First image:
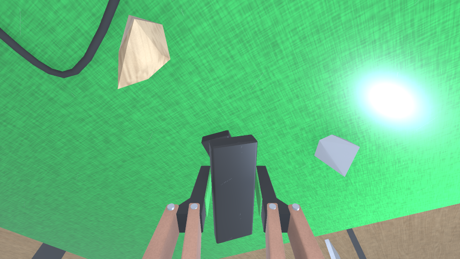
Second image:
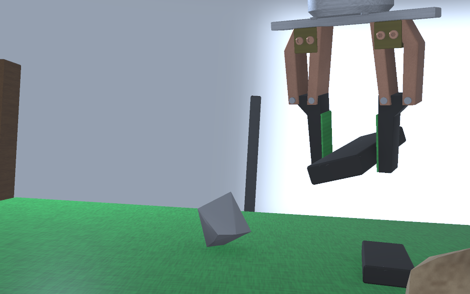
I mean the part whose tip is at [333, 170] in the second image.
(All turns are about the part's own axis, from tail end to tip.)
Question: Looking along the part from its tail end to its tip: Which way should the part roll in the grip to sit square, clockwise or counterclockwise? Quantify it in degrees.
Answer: 16° counterclockwise
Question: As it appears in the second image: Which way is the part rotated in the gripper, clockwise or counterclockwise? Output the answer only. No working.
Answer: counterclockwise
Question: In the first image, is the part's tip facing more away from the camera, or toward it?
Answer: toward
